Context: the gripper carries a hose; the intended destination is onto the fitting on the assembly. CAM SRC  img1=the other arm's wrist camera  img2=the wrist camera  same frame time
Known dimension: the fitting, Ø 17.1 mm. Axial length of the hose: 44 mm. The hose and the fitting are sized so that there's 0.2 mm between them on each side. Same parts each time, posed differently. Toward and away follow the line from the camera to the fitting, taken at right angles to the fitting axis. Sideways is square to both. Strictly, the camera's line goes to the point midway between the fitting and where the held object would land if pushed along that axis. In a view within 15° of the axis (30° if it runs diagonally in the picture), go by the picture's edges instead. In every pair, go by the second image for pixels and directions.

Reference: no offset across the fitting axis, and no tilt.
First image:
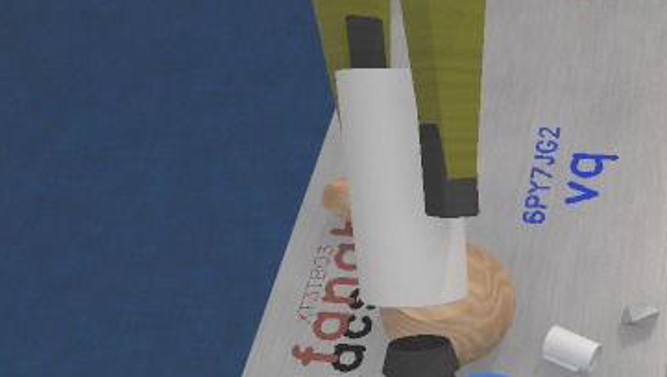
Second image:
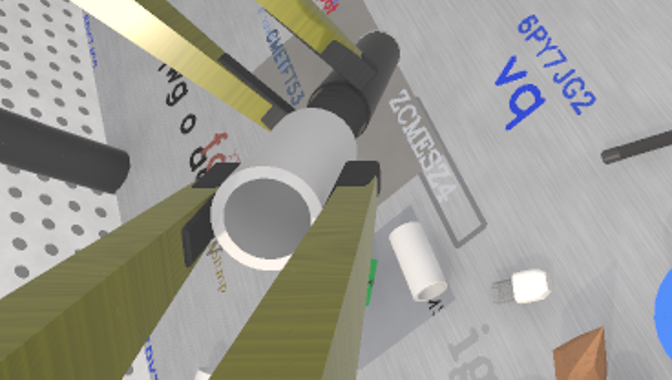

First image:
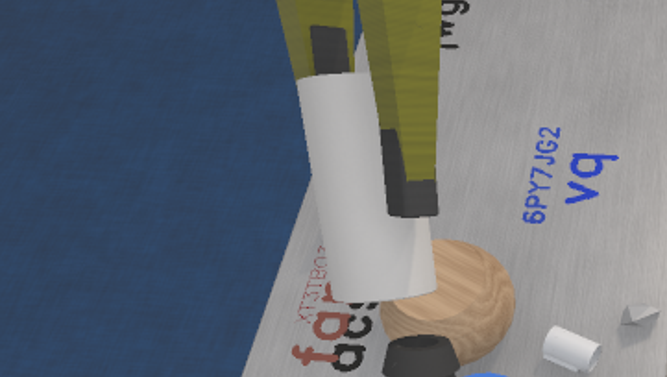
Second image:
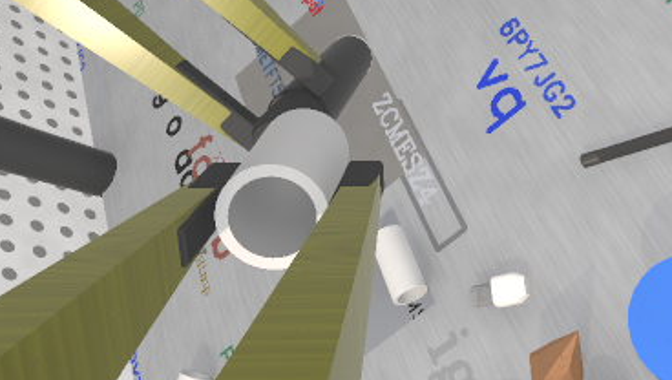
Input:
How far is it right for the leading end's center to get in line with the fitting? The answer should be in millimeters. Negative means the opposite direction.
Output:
-10.1
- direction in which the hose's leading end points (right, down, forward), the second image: [-0.08, -0.24, 0.97]

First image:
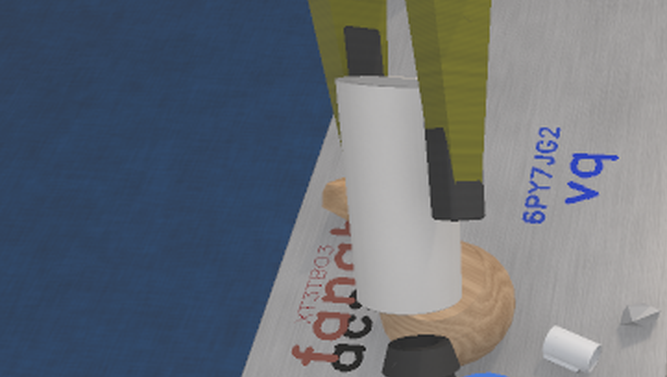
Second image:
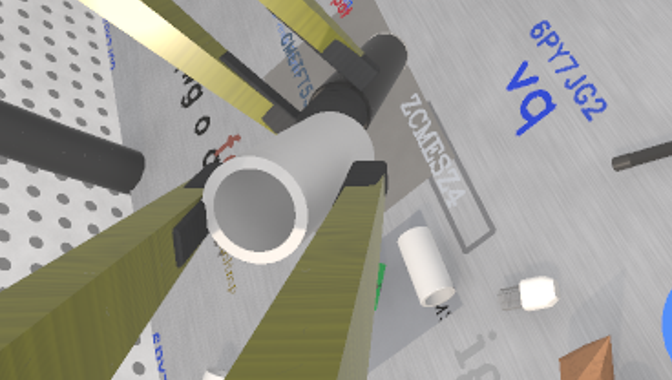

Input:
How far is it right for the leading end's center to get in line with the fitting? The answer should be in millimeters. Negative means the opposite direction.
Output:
-5.4
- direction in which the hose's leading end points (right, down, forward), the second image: [0.17, -0.19, 0.97]

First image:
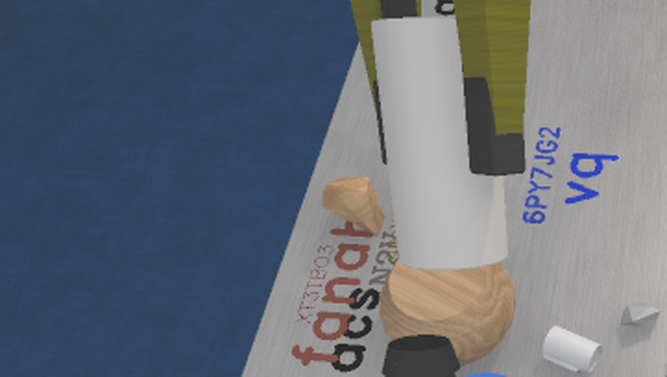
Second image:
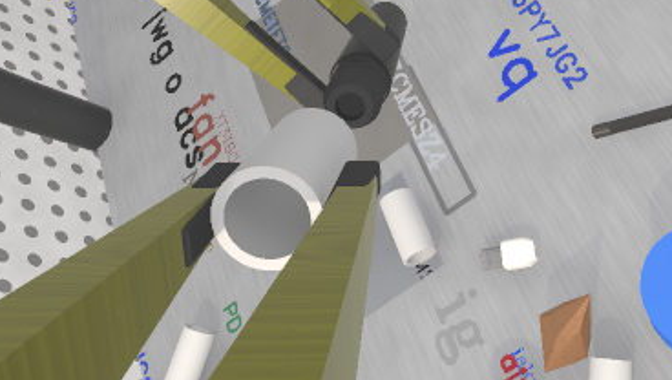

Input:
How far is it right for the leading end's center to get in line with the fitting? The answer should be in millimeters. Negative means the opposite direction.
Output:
+4.1
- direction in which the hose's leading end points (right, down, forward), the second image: [0.00, -0.25, 0.97]

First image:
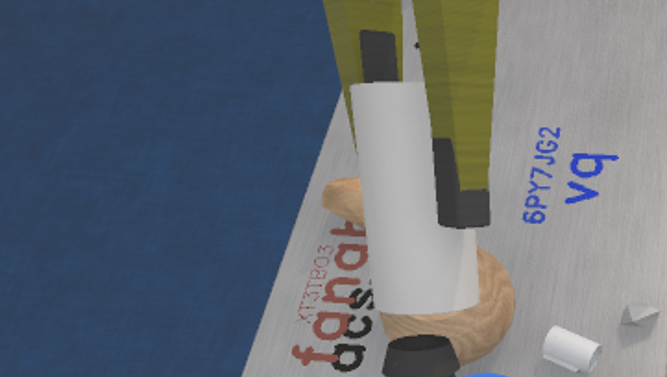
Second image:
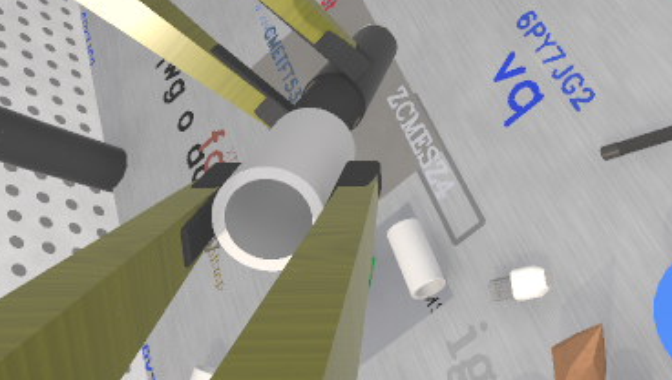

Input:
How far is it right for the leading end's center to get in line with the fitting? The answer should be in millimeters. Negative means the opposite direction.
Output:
-0.5
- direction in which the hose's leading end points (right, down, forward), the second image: [-0.02, -0.26, 0.97]

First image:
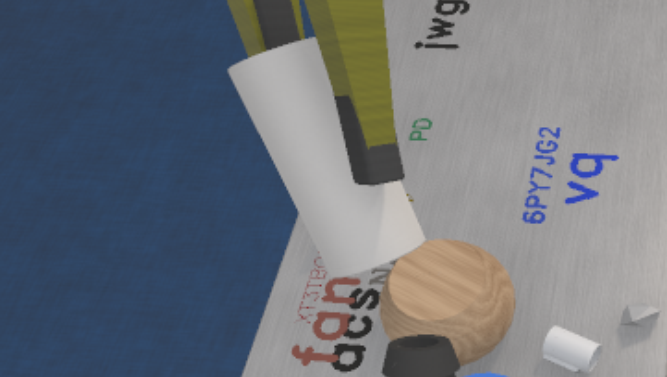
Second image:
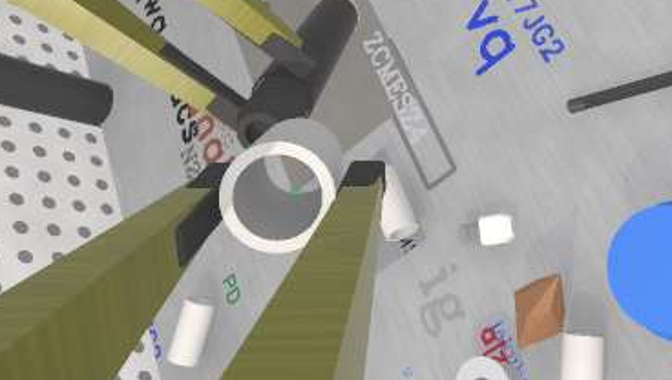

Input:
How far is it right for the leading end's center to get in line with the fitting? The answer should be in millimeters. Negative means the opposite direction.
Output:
-12.5
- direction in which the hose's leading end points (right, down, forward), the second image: [-0.14, -0.09, 0.99]
